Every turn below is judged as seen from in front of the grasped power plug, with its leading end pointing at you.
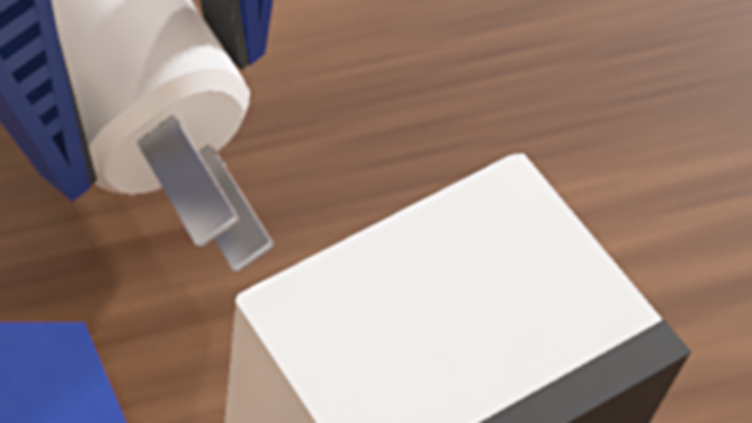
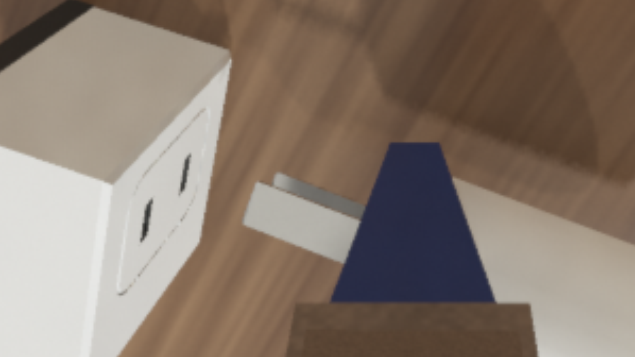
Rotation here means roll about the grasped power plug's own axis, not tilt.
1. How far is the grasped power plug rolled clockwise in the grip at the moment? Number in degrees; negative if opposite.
-27
